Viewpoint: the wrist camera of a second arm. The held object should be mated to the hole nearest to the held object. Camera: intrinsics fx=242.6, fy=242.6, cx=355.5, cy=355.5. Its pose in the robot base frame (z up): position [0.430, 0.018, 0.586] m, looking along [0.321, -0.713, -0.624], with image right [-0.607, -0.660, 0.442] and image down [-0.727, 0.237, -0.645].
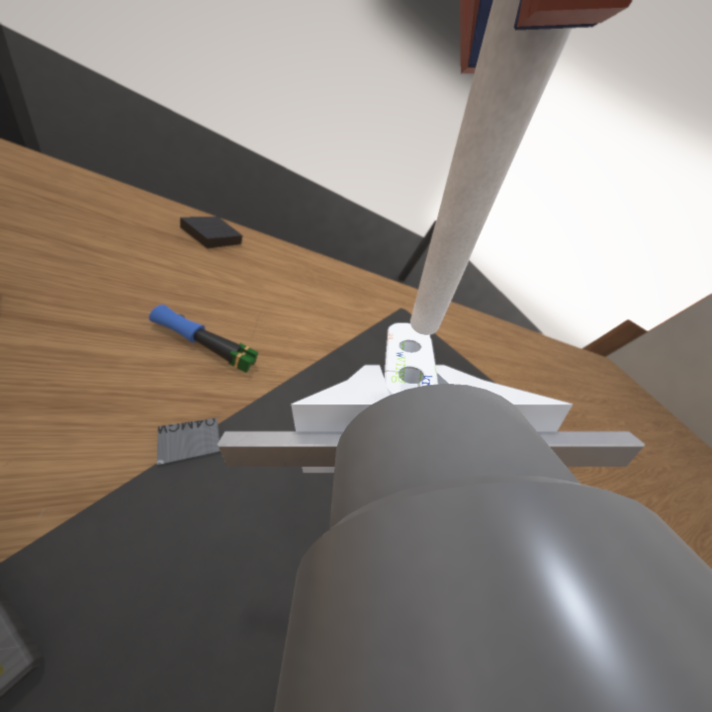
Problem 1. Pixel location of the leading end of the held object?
(424, 323)

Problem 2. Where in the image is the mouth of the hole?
(411, 374)

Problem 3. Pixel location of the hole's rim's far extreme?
(412, 366)

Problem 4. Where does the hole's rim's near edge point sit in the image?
(409, 382)

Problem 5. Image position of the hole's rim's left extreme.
(398, 371)

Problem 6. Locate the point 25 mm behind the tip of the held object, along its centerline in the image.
(445, 263)

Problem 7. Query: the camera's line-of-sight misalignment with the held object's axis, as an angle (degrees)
39

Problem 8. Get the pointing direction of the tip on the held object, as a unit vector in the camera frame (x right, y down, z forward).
[0.04, 0.48, 0.87]

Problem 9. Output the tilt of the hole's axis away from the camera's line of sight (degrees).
48

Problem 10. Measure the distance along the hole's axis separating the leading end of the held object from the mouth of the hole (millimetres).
23.8

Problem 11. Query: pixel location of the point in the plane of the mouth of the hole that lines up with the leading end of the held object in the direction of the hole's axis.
(415, 374)

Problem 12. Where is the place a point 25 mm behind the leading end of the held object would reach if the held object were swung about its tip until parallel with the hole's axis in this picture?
(438, 245)

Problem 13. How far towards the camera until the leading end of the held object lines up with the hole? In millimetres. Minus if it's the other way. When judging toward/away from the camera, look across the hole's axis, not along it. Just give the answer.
+0.5

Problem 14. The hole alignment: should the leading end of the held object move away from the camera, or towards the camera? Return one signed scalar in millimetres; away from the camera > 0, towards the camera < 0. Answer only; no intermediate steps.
-0.5

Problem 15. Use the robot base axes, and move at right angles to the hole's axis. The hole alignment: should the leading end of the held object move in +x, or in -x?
+x

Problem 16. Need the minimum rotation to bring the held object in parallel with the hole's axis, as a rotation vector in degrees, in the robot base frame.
[14, 14, -10]

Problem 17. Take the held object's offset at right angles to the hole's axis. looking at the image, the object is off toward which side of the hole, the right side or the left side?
the right side

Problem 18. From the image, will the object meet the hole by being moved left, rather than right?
Yes

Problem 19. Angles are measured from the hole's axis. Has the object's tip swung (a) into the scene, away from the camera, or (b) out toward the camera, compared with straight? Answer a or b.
a

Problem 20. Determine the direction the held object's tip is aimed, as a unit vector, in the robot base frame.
[-0.10, -0.53, -0.84]

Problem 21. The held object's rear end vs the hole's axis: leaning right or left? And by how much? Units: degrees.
5° right

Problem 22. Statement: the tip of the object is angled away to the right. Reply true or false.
false
